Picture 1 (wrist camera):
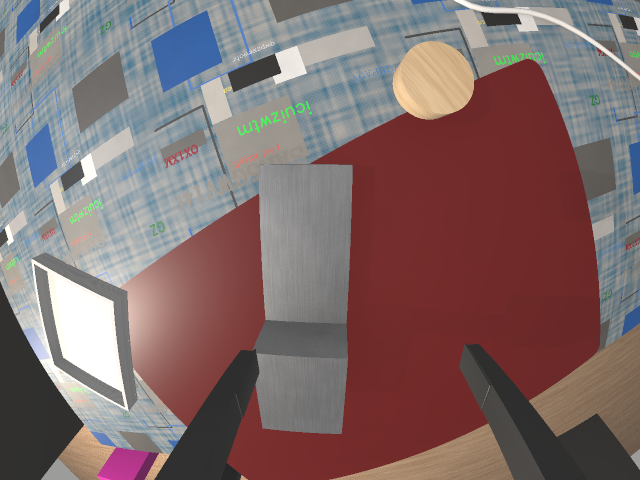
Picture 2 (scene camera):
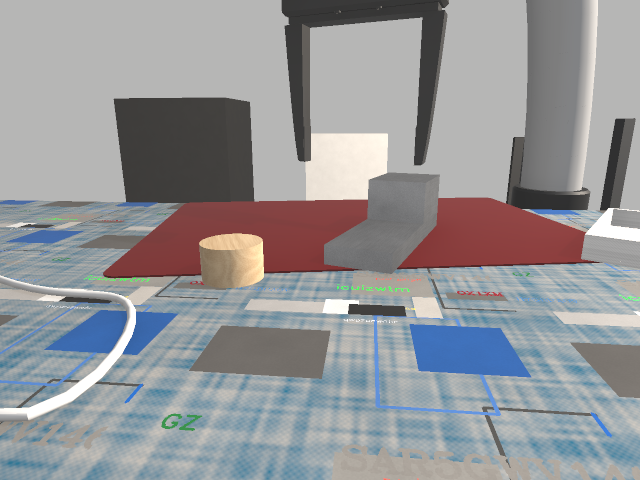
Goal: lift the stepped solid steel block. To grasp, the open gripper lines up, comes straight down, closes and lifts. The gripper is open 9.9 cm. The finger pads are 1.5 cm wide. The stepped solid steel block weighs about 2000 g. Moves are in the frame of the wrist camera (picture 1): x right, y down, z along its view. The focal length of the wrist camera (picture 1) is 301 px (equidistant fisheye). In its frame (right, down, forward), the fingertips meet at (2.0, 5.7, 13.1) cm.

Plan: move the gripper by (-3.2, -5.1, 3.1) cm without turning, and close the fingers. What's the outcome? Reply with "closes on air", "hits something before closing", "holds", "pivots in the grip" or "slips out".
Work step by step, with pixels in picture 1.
Open fingertips: (213, 251) and (389, 248)
Their height above the table: 2.6 cm
Way in: clear.
Between the pads: nothing. They close 1.0 cm short of it.
Answer: closes on air

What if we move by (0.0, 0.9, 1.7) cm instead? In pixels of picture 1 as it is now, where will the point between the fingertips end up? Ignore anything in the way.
(357, 364)

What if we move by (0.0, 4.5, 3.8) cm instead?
(351, 402)
